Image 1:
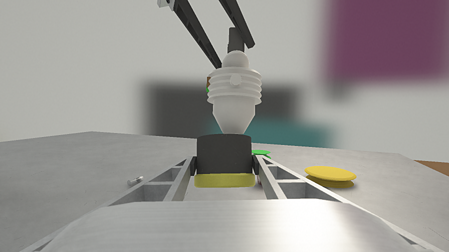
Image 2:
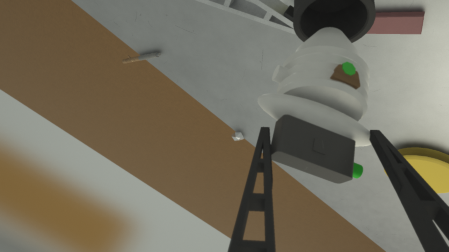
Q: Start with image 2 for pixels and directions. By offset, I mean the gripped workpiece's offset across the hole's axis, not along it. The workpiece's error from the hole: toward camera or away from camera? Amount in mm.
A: Away from camera, 7 mm.

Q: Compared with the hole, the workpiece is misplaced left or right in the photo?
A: Left

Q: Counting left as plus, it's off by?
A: 2 mm

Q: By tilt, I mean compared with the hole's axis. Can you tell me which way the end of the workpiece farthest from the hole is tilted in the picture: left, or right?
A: Left
